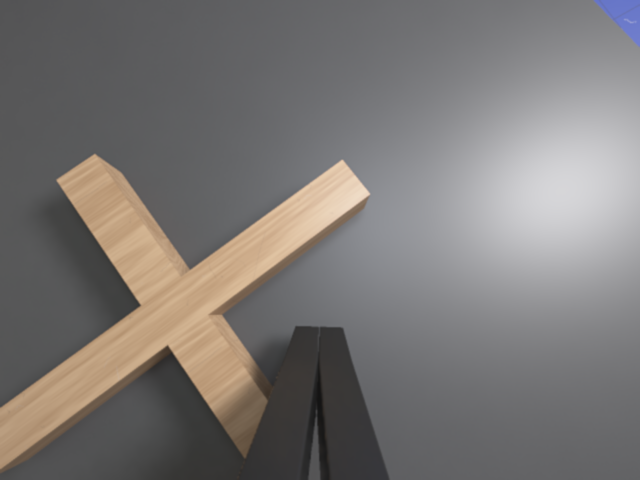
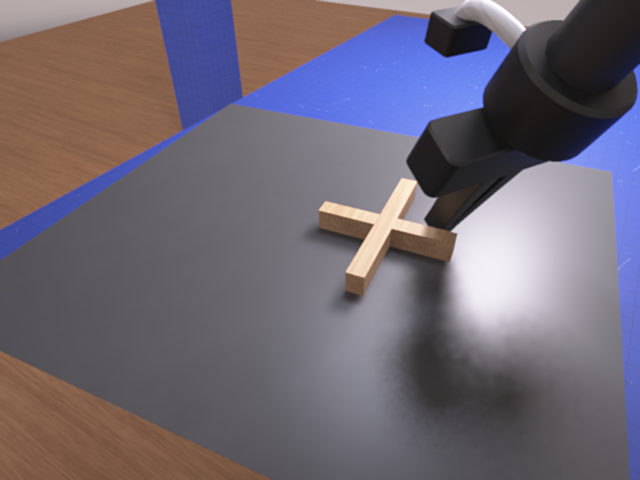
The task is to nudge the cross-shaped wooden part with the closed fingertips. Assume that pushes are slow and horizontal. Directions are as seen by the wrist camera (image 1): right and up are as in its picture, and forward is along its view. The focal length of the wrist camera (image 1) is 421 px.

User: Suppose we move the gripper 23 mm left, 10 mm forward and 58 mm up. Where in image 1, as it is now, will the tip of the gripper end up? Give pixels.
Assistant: (257, 195)

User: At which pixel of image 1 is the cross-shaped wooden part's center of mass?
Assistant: (184, 310)

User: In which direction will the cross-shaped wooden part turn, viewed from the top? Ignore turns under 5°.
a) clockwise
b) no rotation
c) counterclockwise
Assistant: c

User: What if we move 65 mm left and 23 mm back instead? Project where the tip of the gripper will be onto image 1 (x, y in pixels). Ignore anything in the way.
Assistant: (102, 373)
